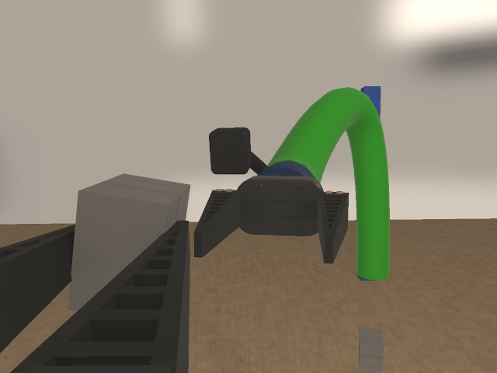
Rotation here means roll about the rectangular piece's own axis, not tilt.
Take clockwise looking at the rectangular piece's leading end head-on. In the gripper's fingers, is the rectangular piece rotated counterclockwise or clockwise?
counterclockwise
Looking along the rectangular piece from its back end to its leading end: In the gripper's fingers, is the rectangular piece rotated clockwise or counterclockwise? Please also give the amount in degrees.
10° clockwise
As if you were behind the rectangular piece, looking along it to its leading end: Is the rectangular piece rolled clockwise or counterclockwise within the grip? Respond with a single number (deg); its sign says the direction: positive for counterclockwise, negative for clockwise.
-10
